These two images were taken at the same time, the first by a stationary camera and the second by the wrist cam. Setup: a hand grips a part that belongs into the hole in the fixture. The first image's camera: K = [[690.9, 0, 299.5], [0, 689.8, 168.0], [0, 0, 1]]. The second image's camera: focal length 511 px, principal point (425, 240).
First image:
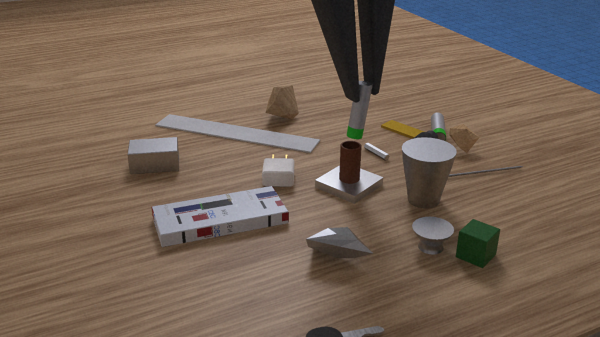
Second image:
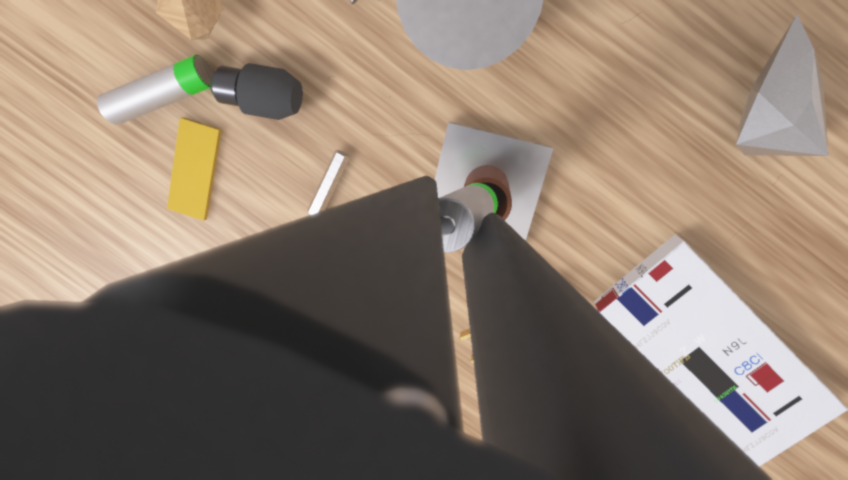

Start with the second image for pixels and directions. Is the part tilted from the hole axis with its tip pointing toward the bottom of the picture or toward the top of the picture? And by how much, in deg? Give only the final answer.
down, 5°
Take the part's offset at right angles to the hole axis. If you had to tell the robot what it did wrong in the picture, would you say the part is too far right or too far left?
I'd say it's too far left.
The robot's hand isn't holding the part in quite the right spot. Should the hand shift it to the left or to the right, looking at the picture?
It should shift it to the right.
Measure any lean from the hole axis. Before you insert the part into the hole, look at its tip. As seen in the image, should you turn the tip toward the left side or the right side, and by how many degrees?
The left side, 8 degrees
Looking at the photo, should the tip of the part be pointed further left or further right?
It should be pointed further left.
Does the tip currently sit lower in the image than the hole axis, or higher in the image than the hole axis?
higher
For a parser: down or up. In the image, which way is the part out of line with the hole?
up
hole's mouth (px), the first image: (351, 145)
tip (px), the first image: (354, 136)
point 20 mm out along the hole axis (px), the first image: (351, 124)
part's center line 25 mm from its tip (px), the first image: (359, 110)
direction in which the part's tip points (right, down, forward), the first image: [-0.14, 0.90, 0.40]
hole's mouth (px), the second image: (485, 203)
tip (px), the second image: (477, 203)
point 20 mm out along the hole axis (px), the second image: (485, 216)
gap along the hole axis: 7.5 mm
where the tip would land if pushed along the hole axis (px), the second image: (477, 199)
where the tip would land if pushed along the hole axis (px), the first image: (353, 144)
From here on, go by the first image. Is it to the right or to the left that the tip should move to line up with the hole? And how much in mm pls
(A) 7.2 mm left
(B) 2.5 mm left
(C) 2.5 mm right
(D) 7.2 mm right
B
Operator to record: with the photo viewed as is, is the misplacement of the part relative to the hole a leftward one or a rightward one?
Rightward
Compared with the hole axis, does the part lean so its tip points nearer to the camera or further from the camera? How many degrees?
nearer, 5°
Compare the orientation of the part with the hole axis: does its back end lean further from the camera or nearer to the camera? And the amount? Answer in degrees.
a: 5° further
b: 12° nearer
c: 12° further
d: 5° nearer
a
